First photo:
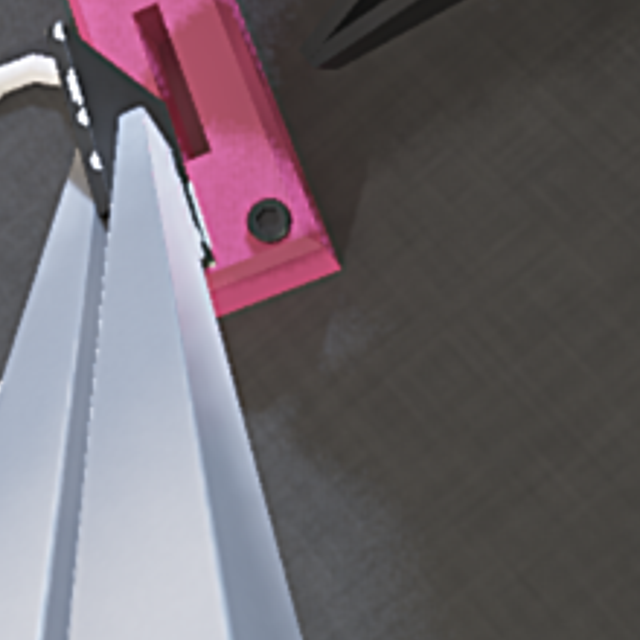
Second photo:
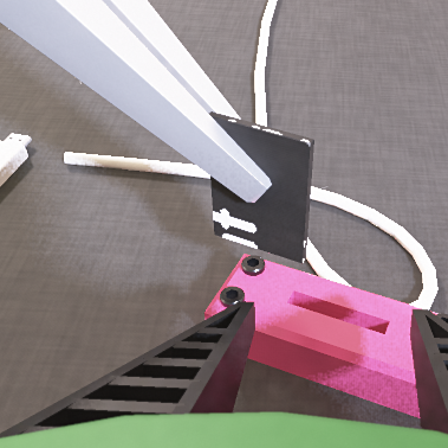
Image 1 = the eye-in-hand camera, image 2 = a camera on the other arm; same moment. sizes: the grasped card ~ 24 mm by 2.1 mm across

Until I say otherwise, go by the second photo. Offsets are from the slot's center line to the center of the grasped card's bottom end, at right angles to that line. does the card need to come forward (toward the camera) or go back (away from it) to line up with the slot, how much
forward, 8.9 mm

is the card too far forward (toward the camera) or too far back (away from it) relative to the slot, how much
too far back, 8.9 mm

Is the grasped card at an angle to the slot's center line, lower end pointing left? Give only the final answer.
Yes

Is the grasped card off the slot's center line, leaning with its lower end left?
Yes

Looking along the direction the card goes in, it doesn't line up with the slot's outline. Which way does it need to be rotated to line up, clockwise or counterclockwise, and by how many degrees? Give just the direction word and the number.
counterclockwise 1.8

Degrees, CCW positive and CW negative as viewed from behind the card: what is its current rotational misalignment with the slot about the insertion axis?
-1.8°

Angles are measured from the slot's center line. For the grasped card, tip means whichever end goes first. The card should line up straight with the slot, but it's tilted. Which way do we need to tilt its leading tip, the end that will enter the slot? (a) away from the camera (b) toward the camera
a

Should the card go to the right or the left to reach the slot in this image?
The right

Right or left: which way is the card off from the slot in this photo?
It's off to the left.

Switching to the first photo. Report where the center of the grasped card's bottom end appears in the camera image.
x=184, y=184

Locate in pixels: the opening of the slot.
x=170, y=80

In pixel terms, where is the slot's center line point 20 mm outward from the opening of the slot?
x=127, y=27

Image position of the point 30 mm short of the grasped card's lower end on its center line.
x=85, y=120

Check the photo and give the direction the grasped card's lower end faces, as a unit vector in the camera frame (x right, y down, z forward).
[0.46, 0.23, 0.86]

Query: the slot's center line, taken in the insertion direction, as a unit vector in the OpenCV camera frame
[0.37, 0.27, 0.89]

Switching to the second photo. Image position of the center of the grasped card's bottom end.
x=259, y=247

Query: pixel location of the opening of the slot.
x=337, y=311

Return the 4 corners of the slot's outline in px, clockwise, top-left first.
x=293, y=290, x=389, y=321, x=384, y=334, x=286, y=302

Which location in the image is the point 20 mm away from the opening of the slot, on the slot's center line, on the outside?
x=343, y=256

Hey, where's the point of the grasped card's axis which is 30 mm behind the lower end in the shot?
x=259, y=135

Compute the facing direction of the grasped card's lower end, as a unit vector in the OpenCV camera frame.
[-0.08, 0.74, 0.67]

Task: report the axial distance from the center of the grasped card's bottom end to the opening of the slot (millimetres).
13.8 mm

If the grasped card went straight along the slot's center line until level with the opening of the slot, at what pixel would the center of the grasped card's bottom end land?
x=261, y=284

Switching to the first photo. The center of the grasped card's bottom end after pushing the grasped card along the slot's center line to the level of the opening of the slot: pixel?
x=210, y=212

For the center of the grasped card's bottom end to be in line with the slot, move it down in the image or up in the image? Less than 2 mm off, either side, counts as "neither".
Up

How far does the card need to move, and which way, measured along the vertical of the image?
21.1 mm toward the top
